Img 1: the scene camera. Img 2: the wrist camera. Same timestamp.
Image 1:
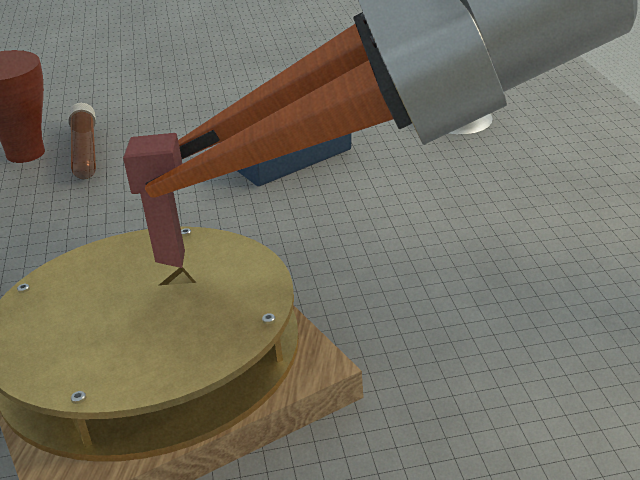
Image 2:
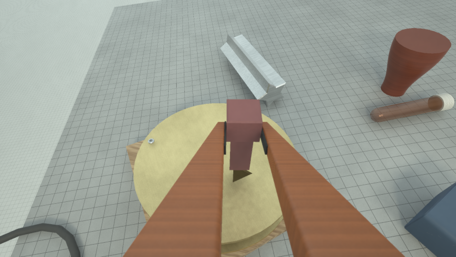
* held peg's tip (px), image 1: (174,261)
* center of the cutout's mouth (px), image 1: (178,277)
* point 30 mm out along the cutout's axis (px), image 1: (168,226)
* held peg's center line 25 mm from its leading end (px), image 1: (165,217)
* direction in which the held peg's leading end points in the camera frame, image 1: [0.07, 0.86, 0.51]
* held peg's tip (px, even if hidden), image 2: (239,165)
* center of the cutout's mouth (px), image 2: (239,172)
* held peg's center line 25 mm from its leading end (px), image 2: (240,147)
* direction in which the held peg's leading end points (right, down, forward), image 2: [-0.01, 0.68, 0.74]
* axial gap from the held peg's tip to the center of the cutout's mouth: 10.7 mm
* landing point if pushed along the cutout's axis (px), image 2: (238,172)
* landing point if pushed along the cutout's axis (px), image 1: (178,278)
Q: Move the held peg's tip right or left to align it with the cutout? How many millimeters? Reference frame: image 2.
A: 0.9 mm right
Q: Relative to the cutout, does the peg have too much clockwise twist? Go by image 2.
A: Yes.
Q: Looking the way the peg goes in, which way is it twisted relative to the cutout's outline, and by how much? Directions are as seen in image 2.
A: Clockwise, 27°
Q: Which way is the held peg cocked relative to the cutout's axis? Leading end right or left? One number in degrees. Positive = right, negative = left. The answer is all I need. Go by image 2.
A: 0
